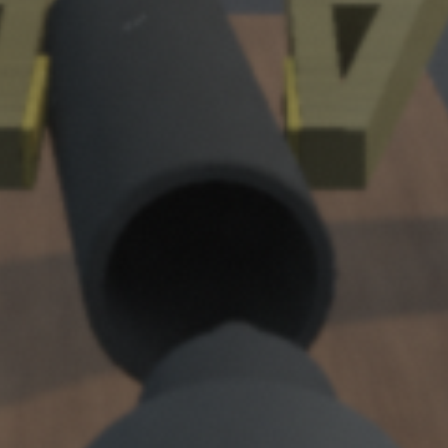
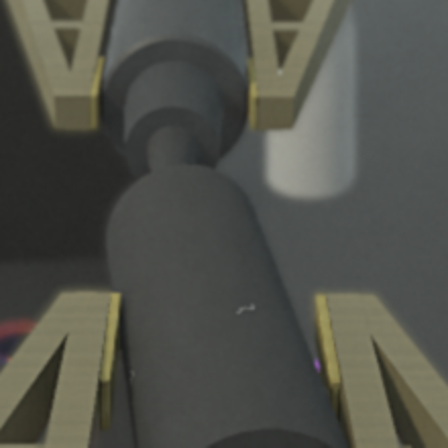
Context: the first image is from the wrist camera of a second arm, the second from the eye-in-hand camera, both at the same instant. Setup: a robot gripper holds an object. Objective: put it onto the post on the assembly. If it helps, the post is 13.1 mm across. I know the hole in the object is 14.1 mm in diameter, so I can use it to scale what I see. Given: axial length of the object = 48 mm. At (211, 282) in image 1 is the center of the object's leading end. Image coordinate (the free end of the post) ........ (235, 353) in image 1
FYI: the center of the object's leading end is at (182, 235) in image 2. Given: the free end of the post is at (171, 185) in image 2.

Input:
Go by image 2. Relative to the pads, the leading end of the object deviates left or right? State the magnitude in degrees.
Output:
Left, 8 deg
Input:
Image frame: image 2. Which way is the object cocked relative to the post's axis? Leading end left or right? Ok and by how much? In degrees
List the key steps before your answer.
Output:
Leading end at (182, 235)
30 mm back along its center line: (223, 391)
If it were straight, that would be at (179, 394)
The difference has a component of 44.6 px right
At about 11.48 px/mm, that's 44.6 / 11.48 = 3.9 mm
Its back end leans asin(3.9 / 30) = 7° that way, so its leading end points left
Answer: Left, 7 deg
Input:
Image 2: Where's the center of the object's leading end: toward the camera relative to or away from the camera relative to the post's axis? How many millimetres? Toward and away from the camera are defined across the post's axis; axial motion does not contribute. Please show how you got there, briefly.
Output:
Image 2: leading end at (182, 235), post at (171, 185)
Image 1: leading end at (211, 282), post at (235, 353)
Let g be the gap along the axis, d the offset away from image 2's camera, and s the offset to the right in image 2
s ≈ 1.5 mm
In image 2 it looks 5.2 mm out along the axis: 0.42 g + 0.91 d - 0.01 s = 5.2
In image 1 it looks 4.5 mm out along the axis: 0.41 g - 0.91 d + 0.01 s = 4.5
Solving: g = 11.7 mm, d = 0.3 mm
Answer: Away, 0.3 mm
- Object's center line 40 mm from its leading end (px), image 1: (145, 84)
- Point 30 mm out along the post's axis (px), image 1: (230, 175)
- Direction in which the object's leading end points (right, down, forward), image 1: [0.13, 0.19, -0.97]
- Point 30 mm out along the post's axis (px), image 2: (165, 319)
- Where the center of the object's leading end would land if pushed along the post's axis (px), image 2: (183, 188)
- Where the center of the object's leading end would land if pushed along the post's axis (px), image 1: (211, 360)
